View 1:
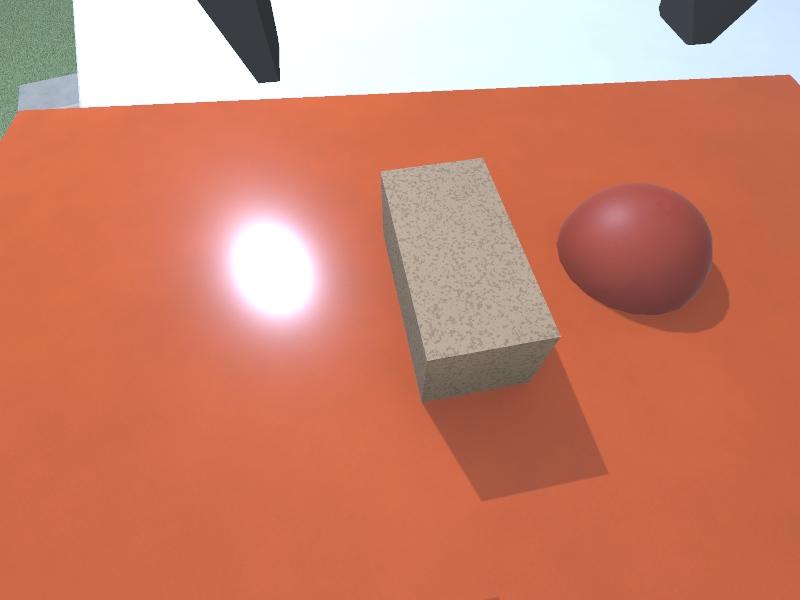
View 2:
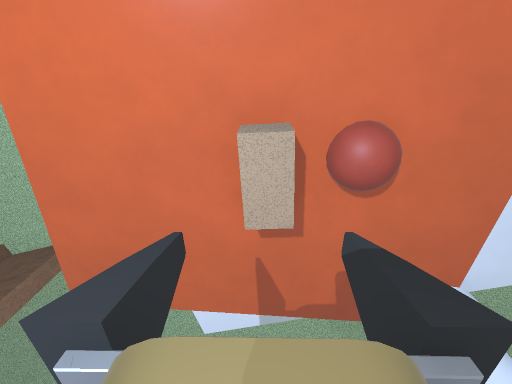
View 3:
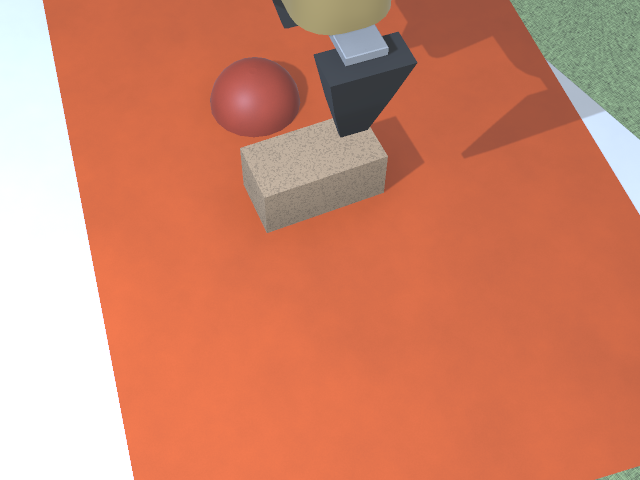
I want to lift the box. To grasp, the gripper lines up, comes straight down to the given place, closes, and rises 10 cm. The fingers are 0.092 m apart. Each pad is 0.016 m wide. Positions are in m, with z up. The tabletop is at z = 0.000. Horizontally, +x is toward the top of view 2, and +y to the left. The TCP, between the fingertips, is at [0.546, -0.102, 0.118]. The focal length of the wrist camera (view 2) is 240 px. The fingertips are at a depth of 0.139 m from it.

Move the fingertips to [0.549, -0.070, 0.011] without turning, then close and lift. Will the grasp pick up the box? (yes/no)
no

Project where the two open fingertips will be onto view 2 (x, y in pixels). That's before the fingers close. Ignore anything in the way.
[183, 173] and [277, 173]

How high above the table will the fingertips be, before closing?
0.011 m
